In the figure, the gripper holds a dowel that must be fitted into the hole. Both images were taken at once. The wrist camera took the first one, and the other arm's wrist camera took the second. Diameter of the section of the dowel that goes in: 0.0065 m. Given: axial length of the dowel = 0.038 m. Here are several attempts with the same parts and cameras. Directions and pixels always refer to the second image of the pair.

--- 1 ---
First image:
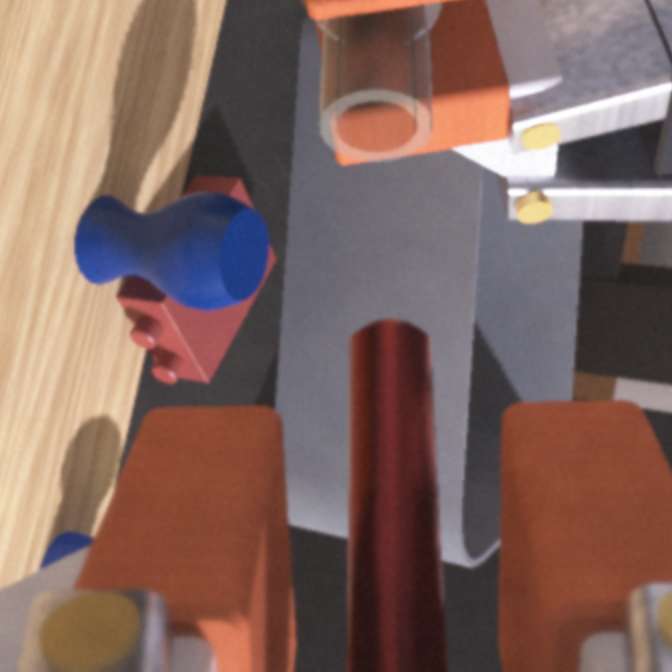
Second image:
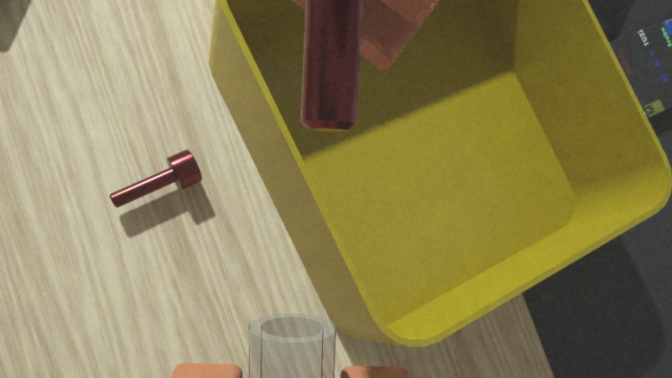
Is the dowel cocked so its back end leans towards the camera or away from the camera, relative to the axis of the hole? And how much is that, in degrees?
0.6 deg towards
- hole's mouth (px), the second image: (292, 326)
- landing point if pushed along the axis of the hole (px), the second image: (322, 330)
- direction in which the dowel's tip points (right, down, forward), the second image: [-0.04, 0.98, 0.17]

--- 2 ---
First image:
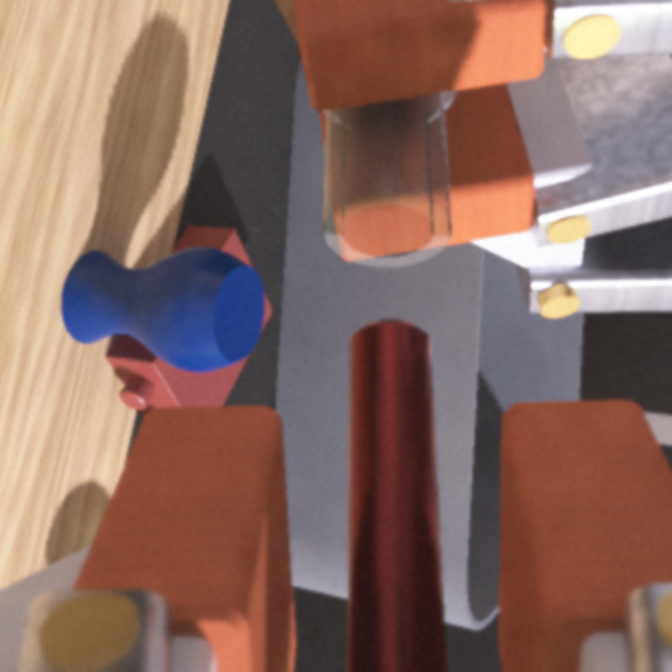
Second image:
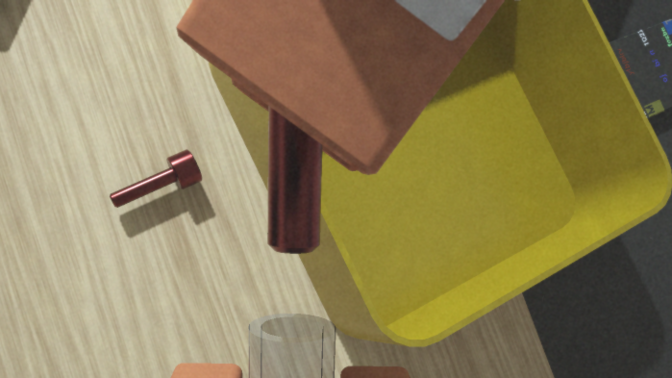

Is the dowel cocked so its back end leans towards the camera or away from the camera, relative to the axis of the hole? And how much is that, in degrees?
0.0 deg
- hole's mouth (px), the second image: (292, 326)
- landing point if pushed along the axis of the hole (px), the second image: (292, 326)
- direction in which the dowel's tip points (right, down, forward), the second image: [-0.02, 0.99, 0.16]

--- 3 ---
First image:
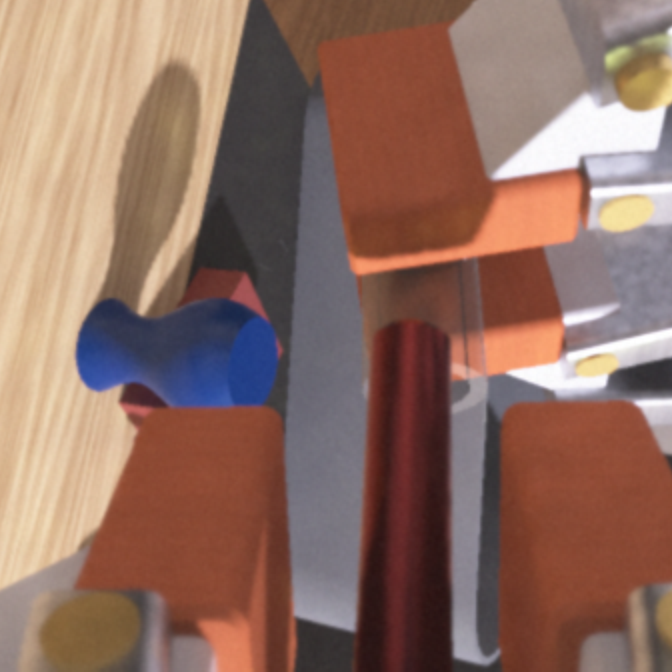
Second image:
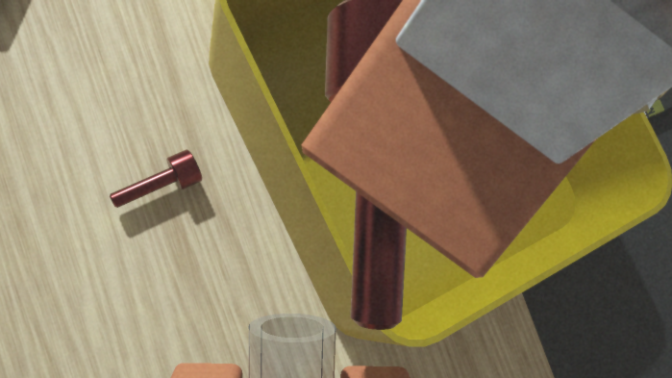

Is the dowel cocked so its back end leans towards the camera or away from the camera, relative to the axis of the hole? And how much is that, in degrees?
3.1 deg away
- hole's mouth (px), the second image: (292, 326)
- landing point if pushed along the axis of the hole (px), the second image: (375, 326)
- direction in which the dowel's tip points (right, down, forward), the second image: [-0.03, 0.99, 0.11]

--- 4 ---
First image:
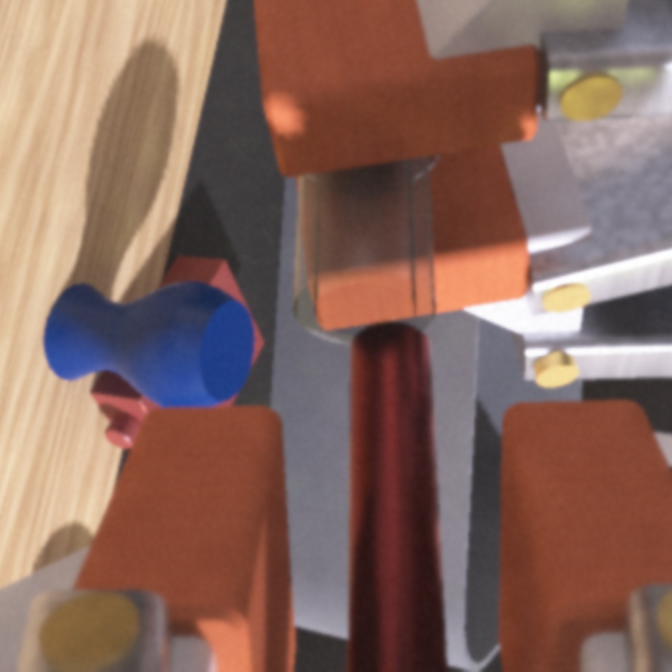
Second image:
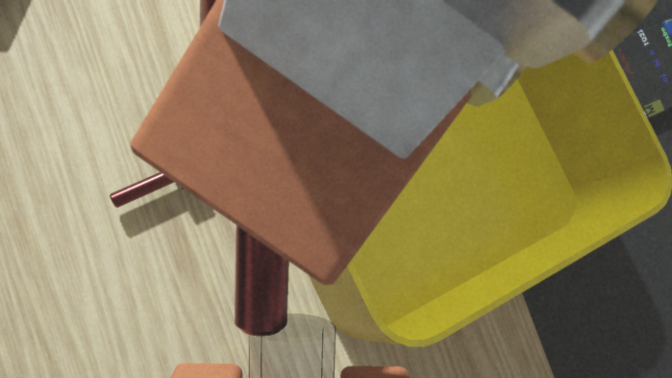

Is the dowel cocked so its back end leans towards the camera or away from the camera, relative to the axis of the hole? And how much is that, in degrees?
0.1 deg towards
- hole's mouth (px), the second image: (292, 326)
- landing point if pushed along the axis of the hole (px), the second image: (260, 330)
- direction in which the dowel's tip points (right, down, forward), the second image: [-0.03, 0.99, 0.16]

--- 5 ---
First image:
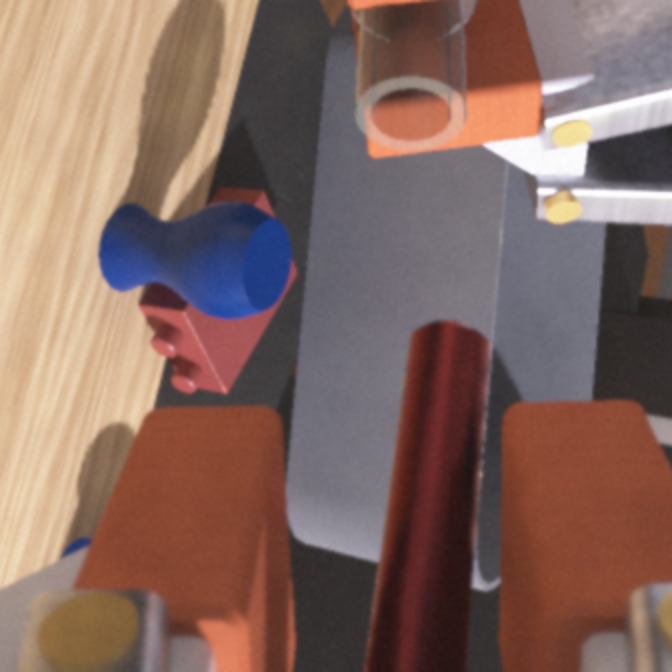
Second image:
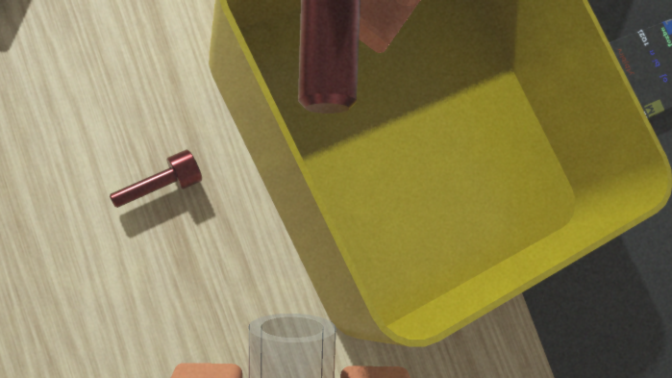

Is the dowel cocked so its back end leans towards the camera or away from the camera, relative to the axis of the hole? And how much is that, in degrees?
6.4 deg away
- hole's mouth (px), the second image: (292, 326)
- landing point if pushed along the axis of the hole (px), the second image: (320, 337)
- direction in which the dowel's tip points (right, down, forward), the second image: [-0.03, 1.00, 0.05]
